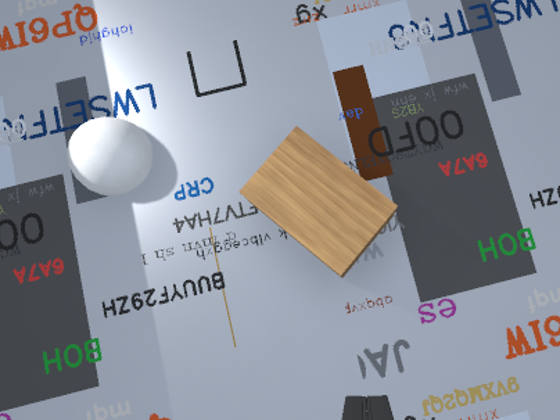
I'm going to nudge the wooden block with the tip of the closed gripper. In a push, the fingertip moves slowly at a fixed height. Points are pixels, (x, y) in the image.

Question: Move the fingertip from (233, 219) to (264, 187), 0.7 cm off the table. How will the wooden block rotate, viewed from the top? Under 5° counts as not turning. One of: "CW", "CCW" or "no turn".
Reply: CW
